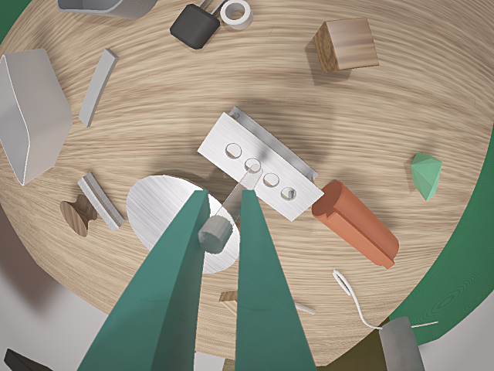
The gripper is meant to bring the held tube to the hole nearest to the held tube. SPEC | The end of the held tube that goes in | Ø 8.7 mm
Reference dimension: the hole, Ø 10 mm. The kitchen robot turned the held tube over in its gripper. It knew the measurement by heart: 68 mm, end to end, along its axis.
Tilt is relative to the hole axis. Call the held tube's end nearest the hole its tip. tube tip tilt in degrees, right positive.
7

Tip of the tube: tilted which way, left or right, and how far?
7° to the right

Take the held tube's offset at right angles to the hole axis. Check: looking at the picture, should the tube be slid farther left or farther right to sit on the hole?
Farther left

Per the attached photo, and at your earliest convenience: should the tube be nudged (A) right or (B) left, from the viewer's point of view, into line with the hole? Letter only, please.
B

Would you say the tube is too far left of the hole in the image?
No

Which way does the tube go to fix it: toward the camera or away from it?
Away from the camera, 3 mm.

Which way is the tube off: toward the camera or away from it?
Toward the camera, 3 mm.
